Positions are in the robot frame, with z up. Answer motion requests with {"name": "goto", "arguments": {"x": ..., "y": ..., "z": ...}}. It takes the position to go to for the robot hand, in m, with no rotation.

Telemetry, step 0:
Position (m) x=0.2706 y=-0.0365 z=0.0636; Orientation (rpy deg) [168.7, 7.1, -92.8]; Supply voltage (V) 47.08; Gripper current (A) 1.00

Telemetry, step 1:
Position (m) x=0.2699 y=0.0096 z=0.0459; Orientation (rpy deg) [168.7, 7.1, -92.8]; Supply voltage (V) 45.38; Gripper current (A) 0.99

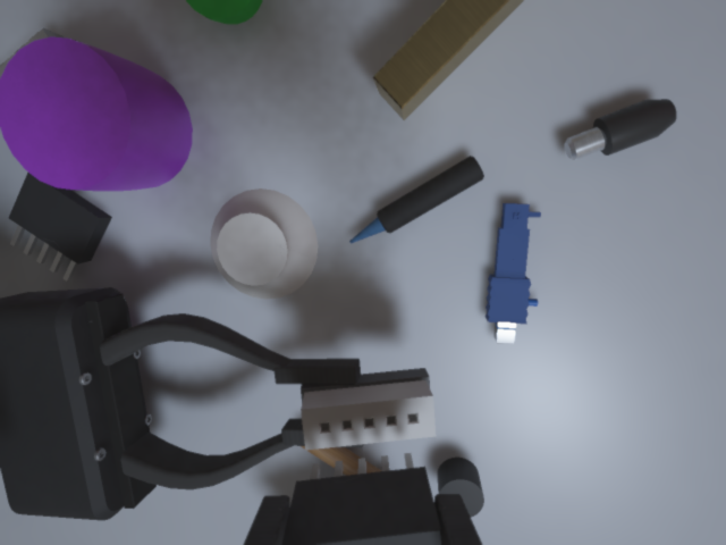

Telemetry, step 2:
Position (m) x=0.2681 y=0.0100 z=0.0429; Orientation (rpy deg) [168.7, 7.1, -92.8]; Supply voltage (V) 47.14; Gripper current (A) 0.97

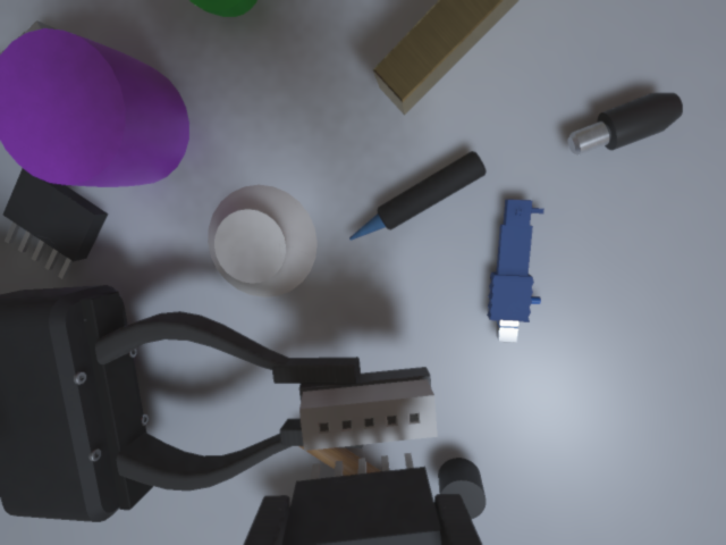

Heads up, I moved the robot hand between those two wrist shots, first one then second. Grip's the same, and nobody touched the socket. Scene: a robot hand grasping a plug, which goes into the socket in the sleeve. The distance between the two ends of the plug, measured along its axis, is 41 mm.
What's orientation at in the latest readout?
[168.7, 7.1, -92.8]
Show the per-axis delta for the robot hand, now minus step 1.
x=-0.0018 y=0.0004 z=-0.0030
